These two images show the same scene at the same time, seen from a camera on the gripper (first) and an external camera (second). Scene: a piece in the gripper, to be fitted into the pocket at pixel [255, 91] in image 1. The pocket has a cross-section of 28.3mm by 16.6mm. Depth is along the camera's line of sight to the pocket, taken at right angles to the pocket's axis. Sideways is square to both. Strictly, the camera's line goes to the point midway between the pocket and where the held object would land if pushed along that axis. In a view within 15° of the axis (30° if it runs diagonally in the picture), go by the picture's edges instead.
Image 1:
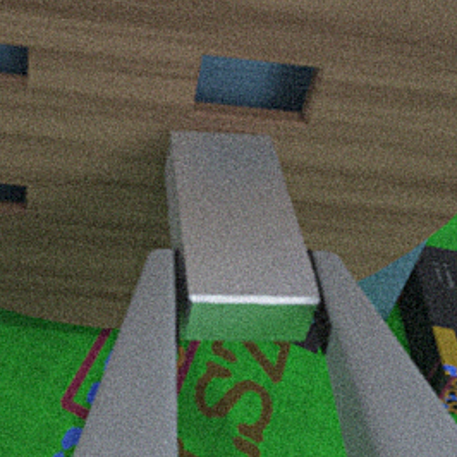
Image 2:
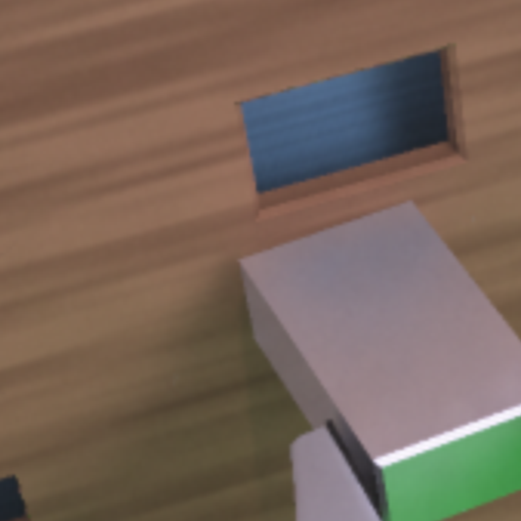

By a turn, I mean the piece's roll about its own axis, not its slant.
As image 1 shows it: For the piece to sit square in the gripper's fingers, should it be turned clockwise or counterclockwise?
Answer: counterclockwise
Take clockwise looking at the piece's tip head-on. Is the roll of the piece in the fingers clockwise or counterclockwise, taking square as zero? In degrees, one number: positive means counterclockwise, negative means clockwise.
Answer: +6
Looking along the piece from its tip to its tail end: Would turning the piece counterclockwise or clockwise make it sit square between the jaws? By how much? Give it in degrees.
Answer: clockwise, 6°
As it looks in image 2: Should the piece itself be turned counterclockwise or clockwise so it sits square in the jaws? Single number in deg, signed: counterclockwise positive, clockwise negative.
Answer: +6
